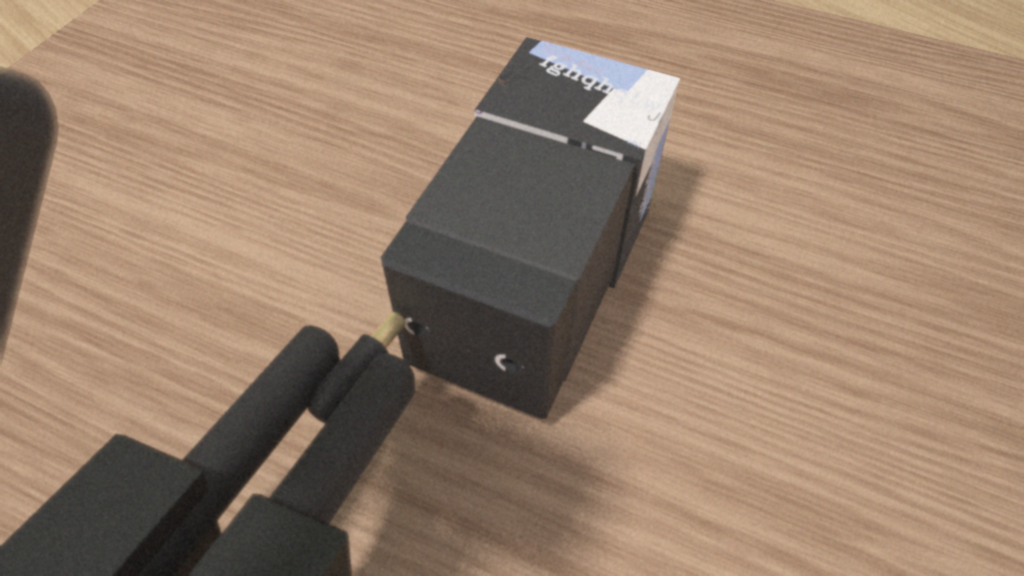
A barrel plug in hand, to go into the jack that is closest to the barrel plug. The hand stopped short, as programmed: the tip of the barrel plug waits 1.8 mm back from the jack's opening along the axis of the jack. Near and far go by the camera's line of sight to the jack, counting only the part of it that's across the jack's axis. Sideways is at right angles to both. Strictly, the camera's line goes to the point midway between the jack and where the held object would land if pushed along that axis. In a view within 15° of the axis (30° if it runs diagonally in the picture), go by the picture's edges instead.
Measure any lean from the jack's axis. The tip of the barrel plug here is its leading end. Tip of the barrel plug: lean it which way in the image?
Left

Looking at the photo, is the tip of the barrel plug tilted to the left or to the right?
To the right.

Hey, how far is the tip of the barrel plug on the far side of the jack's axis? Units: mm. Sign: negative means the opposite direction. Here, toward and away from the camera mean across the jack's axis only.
-4.1

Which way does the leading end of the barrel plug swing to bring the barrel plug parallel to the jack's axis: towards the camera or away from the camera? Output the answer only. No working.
Away

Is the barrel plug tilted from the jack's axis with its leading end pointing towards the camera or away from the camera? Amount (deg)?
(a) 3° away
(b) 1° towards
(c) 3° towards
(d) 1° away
c

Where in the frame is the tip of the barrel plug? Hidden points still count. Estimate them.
[399, 316]

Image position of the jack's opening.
[416, 328]

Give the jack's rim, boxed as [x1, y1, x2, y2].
[407, 321, 426, 335]

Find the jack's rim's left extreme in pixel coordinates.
[407, 322]

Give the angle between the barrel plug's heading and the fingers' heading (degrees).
17°

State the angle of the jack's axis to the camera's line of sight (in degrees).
64°

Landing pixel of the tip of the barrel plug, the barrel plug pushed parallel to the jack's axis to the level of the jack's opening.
[402, 312]

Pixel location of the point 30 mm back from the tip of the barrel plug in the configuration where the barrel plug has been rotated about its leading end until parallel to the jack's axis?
[342, 405]
